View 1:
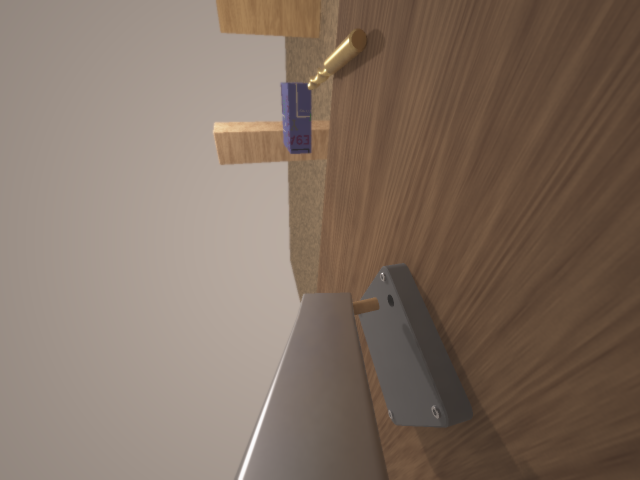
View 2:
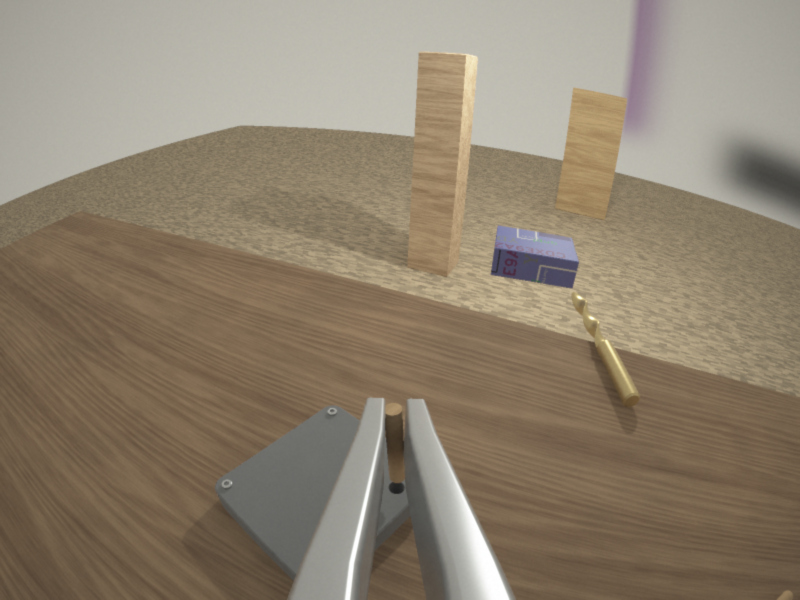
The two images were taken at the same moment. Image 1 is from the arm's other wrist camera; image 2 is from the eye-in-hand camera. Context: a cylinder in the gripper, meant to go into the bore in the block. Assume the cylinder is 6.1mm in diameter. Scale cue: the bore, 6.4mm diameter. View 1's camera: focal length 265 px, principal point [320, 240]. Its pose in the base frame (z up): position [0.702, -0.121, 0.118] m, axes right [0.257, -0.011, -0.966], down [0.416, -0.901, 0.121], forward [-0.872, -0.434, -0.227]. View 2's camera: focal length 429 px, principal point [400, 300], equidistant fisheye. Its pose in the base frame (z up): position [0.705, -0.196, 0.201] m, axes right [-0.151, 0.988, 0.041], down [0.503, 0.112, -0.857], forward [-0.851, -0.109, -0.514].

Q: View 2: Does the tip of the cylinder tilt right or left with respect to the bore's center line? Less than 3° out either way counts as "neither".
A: right
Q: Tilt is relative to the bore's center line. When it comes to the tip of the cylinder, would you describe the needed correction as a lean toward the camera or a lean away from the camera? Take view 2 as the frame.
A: Away
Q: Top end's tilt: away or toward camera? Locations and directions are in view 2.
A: away
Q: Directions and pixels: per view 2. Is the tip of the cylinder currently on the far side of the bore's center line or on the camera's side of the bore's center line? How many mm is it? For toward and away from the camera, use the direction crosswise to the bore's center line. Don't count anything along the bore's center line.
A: 0.0 mm
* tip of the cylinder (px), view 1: [376, 303]
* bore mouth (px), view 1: [390, 300]
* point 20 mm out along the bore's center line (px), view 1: [352, 308]
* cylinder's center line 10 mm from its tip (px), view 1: [357, 307]
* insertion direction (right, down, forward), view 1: [0.97, -0.12, 0.23]
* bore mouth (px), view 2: [396, 487]
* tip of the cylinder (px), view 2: [397, 476]
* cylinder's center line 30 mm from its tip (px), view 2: [393, 420]
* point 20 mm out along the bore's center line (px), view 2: [398, 456]
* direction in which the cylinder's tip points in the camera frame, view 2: [0.04, 0.89, 0.46]
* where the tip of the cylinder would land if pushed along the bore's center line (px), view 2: [396, 487]
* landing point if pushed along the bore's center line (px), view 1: [390, 300]
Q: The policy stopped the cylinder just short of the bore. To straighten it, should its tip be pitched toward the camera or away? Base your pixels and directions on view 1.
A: Its tip should be pitched away from the camera.
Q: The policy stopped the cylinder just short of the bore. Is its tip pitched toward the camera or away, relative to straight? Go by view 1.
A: Its tip is pitched toward the camera.
